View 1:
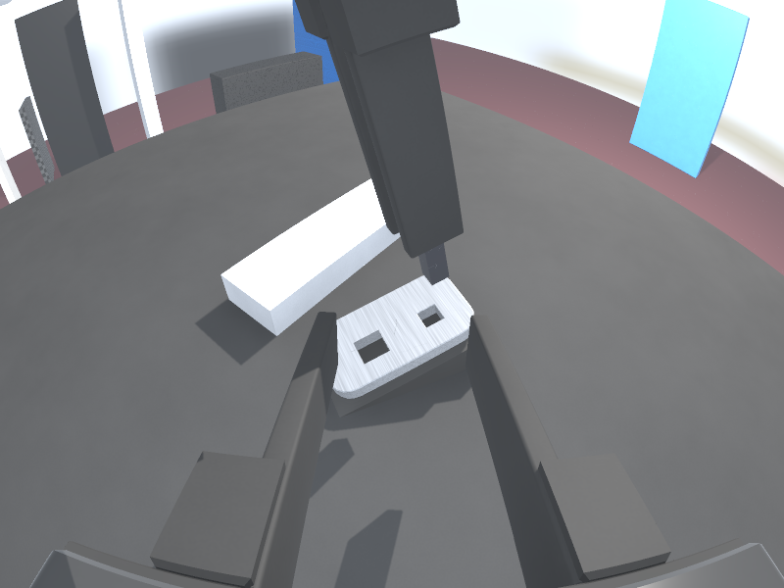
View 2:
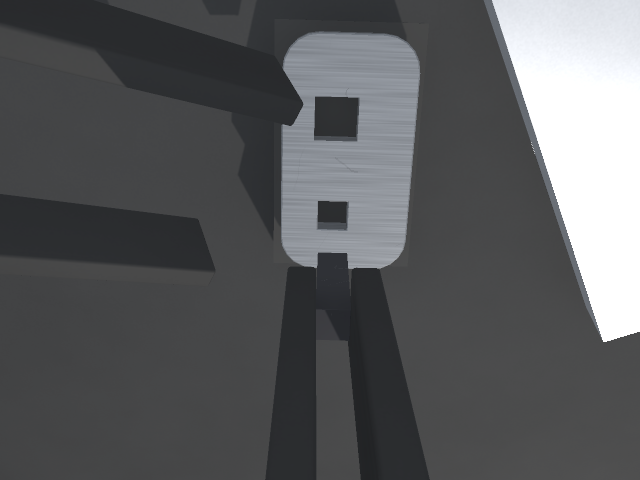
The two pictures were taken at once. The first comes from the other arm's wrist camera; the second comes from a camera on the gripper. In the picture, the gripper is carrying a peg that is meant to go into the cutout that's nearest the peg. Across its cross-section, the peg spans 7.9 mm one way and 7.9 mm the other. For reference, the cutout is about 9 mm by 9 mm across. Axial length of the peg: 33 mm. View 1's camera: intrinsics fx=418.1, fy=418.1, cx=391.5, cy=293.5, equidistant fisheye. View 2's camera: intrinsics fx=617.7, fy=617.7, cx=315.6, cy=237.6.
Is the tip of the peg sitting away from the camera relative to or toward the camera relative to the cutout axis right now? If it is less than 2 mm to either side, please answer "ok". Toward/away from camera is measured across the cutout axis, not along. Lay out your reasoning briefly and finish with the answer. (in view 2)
View 2: tip at (332, 265), cutout at (332, 215)
View 1: tip at (435, 275), cutout at (430, 315)
Let g be the gap along the axis, d the offset away from view 2's camera, and s the offset to the right in view 2
s ≈ -0.9 mm
In view 2 it looks 13.6 mm out along the axis: 0.33 g + 0.95 d + 0.01 s = 13.6
In view 1 it looks 15.2 mm out along the axis: 0.59 g + 0.3 d + 0.75 s = 15.2
Solving: g = 23.8 mm, d = 6.0 mm
=> away
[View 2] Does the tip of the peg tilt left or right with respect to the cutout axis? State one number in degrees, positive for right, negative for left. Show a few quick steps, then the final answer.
Tip at (332, 265)
30 mm back along its center line: (332, 319)
If it were straight, that would be at (334, 318)
The difference has a component of 1.8 px left
At about 4.4 px/mm, that's 1.8 / 4.4 = 0.4 mm
Its back end leans asin(0.4 / 30) = 1° that way, so its tip points right
=> 1
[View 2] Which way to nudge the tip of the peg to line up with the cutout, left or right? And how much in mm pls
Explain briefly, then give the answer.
Tip at (332, 265), cutout at (332, 215)
Gap along the axis ≈ 23.6 mm
Pushed straight in, it lands at (330, 235)
Its miss has a component of 2.9 px left
Scale that way ≈ 3.26 px/mm
Offset = 2.9 / 3.26 = 0.9 mm
=> right, 0.9 mm
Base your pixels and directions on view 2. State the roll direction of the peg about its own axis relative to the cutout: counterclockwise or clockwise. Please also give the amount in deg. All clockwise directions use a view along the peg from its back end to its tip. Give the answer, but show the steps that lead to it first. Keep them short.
Across its tip, its midline runs from (317, 265) to (346, 266)
Matched to the cutout, that would run from (317, 265) to (346, 266)
So it's rolled about 0°
=> 0 degrees
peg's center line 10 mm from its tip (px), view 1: (432, 258)
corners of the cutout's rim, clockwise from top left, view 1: (416, 313), (434, 304), (444, 317), (426, 327)
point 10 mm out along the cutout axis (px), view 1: (426, 302)
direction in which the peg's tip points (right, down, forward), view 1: [0.21, 0.61, 0.77]
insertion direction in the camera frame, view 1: [0.22, 0.61, 0.76]
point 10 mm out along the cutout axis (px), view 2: (333, 227)
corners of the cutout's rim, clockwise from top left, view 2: (318, 201), (348, 202), (346, 230), (317, 229)
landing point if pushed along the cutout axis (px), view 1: (443, 309)
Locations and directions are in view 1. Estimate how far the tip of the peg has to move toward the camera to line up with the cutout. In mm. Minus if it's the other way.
1.7
